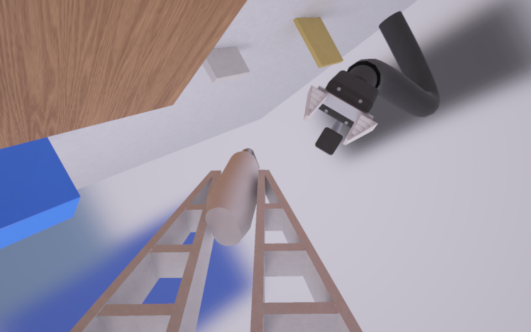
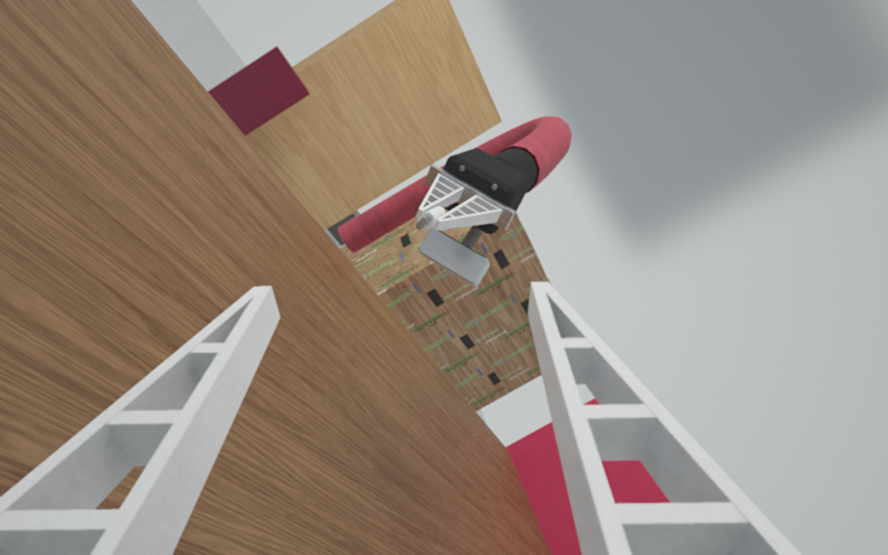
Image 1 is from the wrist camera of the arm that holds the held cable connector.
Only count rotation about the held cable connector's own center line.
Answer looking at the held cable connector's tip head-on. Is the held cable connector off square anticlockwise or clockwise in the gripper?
clockwise
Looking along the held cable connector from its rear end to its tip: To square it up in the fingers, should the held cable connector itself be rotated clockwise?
yes
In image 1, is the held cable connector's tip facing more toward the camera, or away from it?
away
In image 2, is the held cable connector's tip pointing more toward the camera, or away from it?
toward
